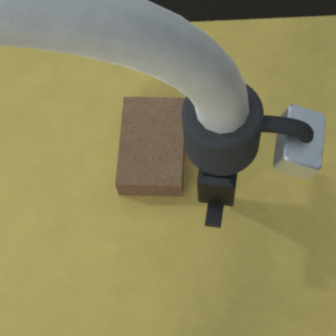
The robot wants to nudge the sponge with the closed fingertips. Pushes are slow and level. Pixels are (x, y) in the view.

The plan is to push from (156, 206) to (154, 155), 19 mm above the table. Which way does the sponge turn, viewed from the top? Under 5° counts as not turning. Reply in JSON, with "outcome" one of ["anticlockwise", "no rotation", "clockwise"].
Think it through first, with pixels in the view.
In the view, it goes mostly up.
The center of mass is at (152, 145).
The push's line passes through the center of mass.
Pushing up, through the center of mass, slides it with almost no turn.
Answer: {"outcome": "no rotation"}
